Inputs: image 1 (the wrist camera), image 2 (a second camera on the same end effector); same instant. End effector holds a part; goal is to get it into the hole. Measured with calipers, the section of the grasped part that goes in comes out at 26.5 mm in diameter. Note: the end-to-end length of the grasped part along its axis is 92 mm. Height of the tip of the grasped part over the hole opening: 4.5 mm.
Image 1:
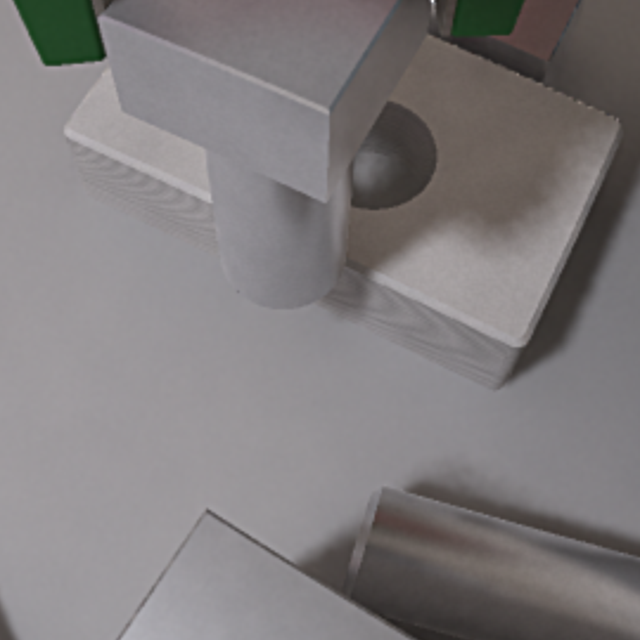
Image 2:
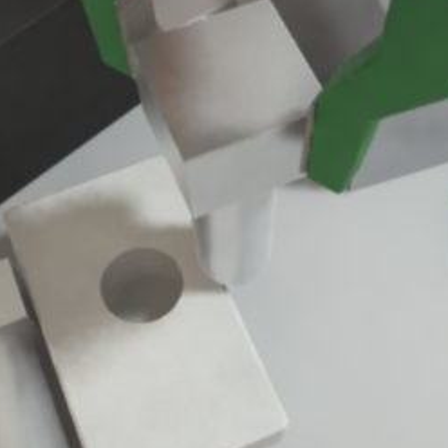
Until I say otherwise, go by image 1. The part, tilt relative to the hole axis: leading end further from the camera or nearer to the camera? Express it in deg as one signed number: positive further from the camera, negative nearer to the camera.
0
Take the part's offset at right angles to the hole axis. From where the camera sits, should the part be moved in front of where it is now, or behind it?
behind
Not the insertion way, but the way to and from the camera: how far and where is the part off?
29.6 mm too close to the camera
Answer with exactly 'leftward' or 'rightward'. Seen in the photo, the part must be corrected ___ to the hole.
rightward
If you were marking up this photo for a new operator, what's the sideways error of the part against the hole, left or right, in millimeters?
Left, 18.2 mm
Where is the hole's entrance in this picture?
(371, 152)
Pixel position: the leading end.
(283, 256)
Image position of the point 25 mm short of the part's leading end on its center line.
(281, 199)
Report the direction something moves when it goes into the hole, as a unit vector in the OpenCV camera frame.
[0.00, 0.35, 0.94]
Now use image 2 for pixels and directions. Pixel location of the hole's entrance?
(141, 284)
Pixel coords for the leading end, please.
(233, 253)
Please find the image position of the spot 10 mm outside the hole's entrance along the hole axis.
(137, 273)
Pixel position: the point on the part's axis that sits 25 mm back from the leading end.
(232, 220)
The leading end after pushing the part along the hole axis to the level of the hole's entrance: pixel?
(233, 259)
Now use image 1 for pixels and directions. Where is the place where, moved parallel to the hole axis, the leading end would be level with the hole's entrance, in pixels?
(283, 264)
